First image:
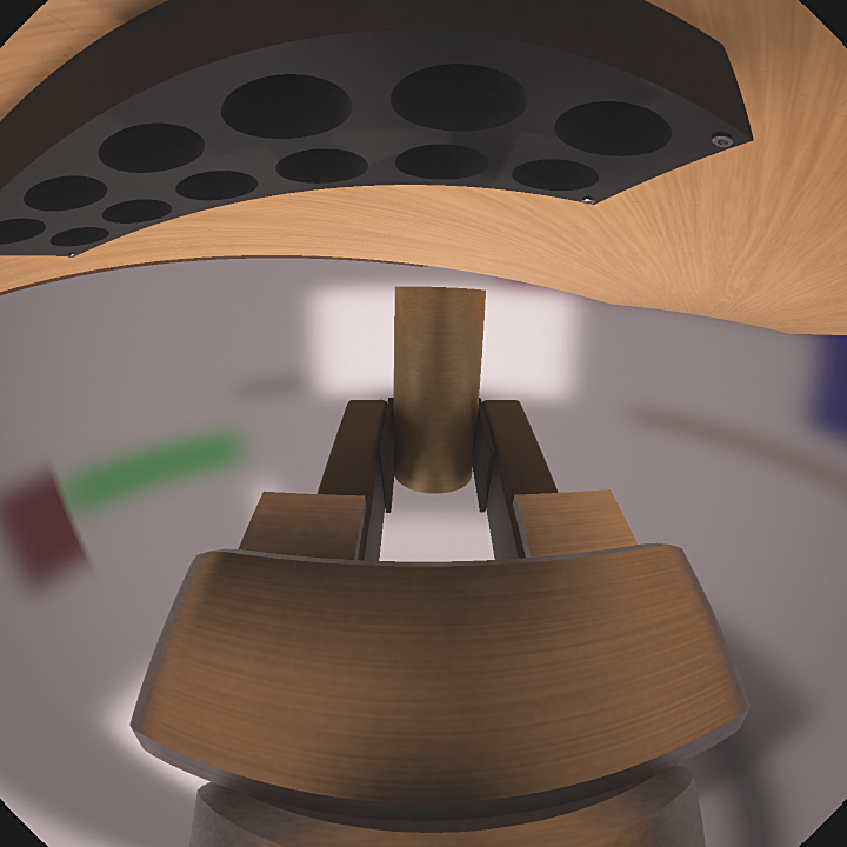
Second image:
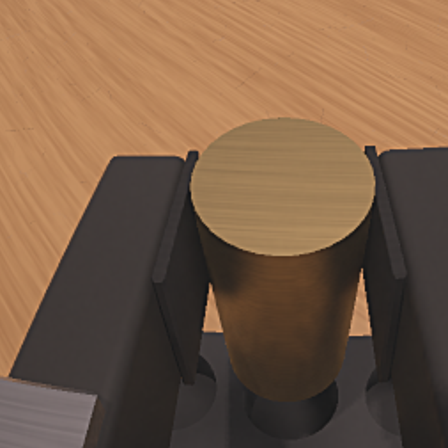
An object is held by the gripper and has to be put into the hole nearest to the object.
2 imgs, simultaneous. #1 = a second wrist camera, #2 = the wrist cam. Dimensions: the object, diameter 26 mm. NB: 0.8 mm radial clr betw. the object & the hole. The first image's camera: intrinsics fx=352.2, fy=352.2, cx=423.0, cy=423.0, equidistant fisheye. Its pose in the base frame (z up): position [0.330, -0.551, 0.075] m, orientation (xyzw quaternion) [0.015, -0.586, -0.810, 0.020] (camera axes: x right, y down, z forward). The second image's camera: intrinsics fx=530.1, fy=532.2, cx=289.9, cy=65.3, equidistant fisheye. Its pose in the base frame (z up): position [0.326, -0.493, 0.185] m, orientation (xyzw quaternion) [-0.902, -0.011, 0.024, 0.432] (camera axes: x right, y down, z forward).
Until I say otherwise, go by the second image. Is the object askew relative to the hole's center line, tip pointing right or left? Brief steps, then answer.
Tip at (286, 349)
50 mm back along its center line: (283, 218)
If it were straight, that would be at (273, 232)
The difference has a component of 11.2 px right
At about 6.62 px/mm, that's 11.2 / 6.62 = 1.7 mm
Its tail end leans asin(1.7 / 50) = 2° that way, so its tip points left
Answer: left
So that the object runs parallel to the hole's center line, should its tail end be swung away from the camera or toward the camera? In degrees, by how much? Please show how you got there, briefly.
If it were straight, the object would be seen about 21° from end-on
It's seen about 24° from end-on
Its tail end leans 24 - 21 = 3° away from the camera, so its tip points toward the camera
Answer: toward, 3°
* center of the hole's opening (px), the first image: (442, 163)
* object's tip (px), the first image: (440, 287)
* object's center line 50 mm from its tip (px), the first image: (434, 447)
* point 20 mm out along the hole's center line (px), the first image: (442, 224)
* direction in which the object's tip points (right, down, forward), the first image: [0.03, -0.93, -0.36]
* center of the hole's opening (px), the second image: (290, 395)
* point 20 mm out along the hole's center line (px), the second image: (287, 375)
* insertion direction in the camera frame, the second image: [0.03, 0.78, 0.63]
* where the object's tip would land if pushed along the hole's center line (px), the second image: (292, 394)
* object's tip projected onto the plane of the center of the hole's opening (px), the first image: (440, 164)
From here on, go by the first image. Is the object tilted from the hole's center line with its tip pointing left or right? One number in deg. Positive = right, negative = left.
2
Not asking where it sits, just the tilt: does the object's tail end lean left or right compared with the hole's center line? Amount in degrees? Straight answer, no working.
left, 2°
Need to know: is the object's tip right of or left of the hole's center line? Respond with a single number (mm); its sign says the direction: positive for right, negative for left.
-0.6
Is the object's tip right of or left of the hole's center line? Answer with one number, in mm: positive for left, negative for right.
0.6
